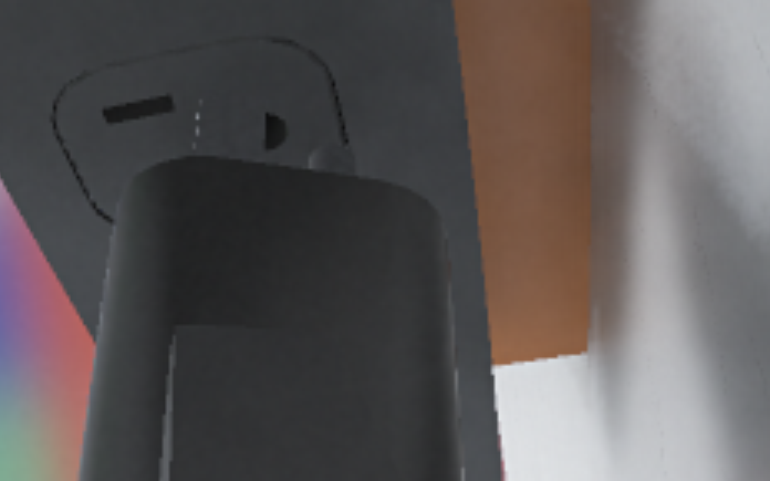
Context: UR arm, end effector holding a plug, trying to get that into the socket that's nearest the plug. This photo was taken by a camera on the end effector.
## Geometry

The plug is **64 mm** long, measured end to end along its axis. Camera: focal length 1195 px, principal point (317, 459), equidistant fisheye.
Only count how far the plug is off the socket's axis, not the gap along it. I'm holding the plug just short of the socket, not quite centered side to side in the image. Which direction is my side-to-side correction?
Leftward.
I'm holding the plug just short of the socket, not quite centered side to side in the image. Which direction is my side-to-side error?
Rightward.
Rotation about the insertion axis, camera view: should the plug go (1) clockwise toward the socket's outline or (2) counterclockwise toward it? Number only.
2
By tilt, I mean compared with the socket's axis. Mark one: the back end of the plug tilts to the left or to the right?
left
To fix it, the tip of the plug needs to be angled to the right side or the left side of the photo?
It needs to be angled to the left side.
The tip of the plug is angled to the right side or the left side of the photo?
It is angled to the right side.
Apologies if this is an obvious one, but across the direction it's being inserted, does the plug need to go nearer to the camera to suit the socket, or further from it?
further
